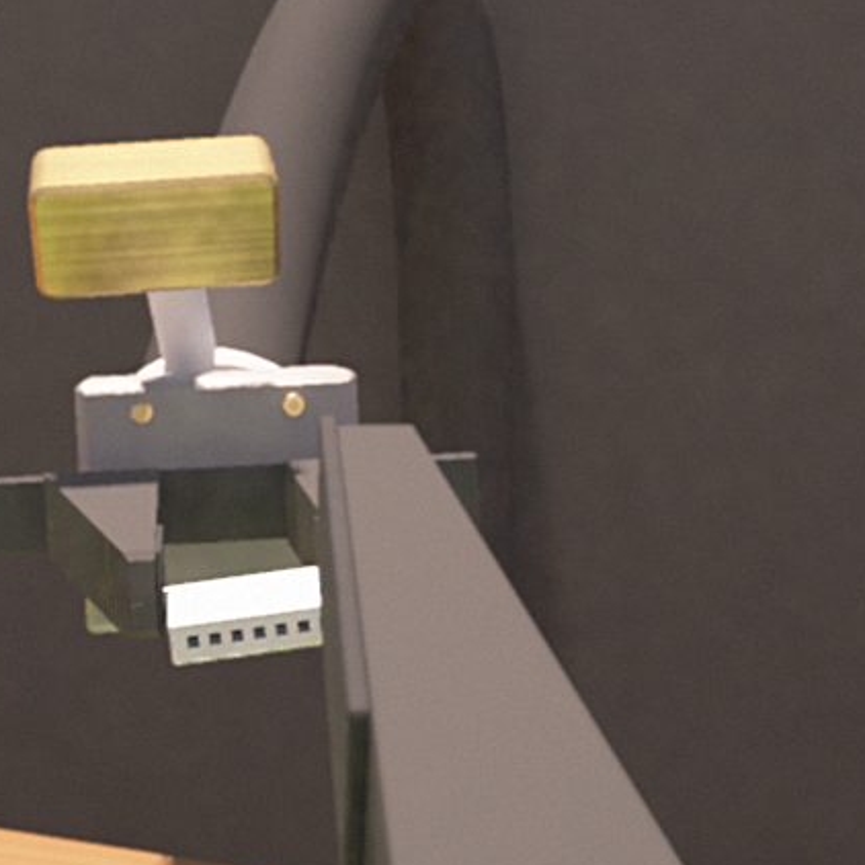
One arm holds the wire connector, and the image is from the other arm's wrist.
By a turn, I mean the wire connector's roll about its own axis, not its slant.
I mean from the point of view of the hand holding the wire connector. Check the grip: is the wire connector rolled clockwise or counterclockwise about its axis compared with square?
Clockwise
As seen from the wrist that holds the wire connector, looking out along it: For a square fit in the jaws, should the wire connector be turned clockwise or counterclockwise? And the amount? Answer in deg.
Counterclockwise, 5°
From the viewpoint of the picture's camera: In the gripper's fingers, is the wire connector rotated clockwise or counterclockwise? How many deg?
Counterclockwise, 5°
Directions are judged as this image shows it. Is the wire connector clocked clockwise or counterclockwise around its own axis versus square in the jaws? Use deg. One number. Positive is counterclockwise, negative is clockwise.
5
